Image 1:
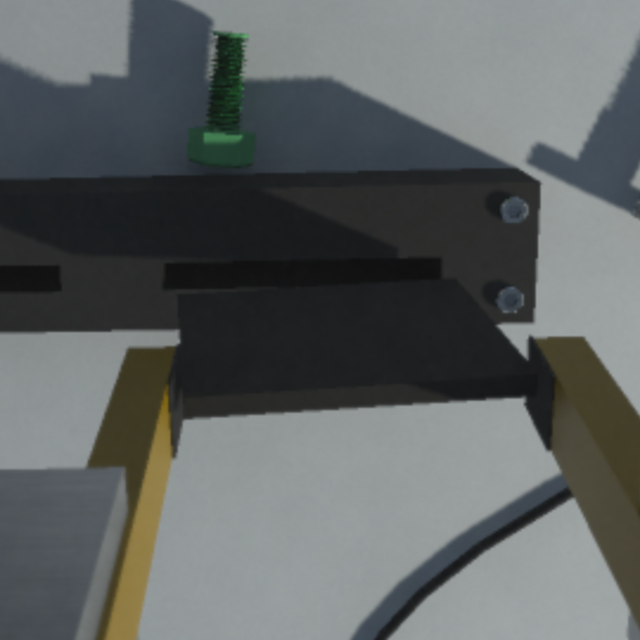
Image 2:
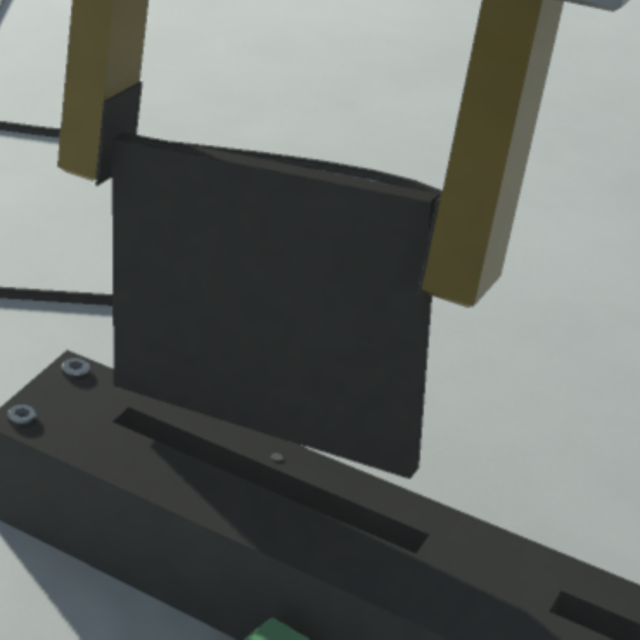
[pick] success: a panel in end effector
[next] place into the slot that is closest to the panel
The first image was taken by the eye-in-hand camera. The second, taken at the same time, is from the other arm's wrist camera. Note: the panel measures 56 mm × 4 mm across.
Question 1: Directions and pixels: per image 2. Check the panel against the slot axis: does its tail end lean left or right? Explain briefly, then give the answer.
Leading end at (257, 425)
30 mm back along its center line: (262, 272)
If it were straight, that would be at (272, 282)
The difference has a component of 11.1 px left
At about 6.15 px/mm, that's 11.1 / 6.15 = 1.8 mm
Its tail end leans asin(1.8 / 30) = 3° that way, so its leading end points right
So: left
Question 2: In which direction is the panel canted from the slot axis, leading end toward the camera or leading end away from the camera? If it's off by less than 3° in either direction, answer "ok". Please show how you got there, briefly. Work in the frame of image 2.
If it were straight, the panel would be seen about 53° from end-on
It's seen about 59° from end-on
Its tail end leans 59 - 53 = 6° away from the camera, so its leading end points toward the camera
So: toward
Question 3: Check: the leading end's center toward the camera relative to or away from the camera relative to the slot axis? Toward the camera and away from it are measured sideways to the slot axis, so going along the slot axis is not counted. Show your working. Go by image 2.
Image 2: leading end at (257, 425), slot at (262, 475)
Image 1: leading end at (317, 295), slot at (301, 273)
Let g be the gap along the axis, d the offset away from image 2's camera, and s the offset to the right in image 2
s ≈ -1.7 mm
In image 2 it looks 8.4 mm out along the axis: 0.78 g + 0.63 d = 8.4
In image 1 it looks 4.7 mm out along the axis: 0.23 g + 0.93 d + 0.27 s = 4.7
Solving: g = 7.9 mm, d = 3.6 mm
So: away
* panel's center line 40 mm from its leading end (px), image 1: (351, 372)
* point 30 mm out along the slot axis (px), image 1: (306, 312)
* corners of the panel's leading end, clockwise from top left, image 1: (177, 294), (455, 277), (455, 296), (178, 312)
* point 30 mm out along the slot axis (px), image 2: (277, 335)
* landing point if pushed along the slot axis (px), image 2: (253, 460)
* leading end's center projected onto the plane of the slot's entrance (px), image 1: (315, 285)
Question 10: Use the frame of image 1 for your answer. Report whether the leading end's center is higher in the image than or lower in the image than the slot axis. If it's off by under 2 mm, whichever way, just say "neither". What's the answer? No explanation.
lower
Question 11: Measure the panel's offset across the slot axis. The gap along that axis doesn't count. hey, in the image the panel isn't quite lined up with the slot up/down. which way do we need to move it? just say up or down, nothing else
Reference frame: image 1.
up
